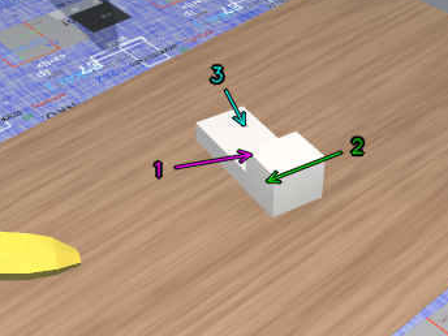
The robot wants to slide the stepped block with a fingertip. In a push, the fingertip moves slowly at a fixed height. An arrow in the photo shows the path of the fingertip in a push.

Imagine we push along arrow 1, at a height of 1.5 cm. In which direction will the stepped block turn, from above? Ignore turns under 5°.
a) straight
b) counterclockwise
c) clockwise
c
